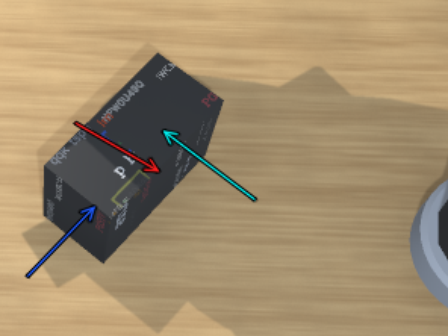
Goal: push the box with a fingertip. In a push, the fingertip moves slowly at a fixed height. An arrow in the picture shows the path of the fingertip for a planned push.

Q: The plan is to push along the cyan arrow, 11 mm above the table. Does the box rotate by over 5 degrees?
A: Yes
